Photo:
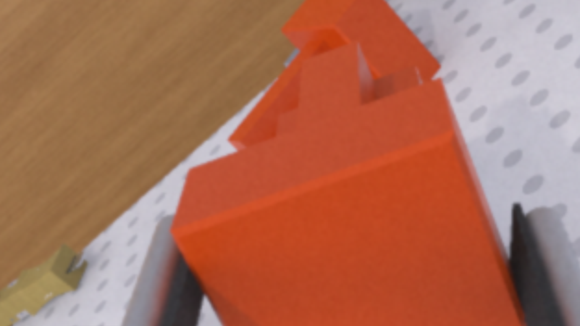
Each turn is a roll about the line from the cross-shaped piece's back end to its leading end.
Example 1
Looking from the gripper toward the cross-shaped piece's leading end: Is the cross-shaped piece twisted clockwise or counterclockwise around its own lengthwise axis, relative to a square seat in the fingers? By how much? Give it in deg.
Counterclockwise, 20°
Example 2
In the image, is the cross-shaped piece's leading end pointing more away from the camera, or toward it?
Away
